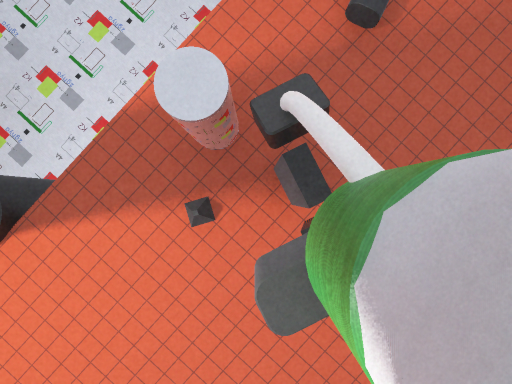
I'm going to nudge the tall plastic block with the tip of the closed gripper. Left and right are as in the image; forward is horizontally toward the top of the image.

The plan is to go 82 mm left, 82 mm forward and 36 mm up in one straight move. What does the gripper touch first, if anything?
The tall plastic block
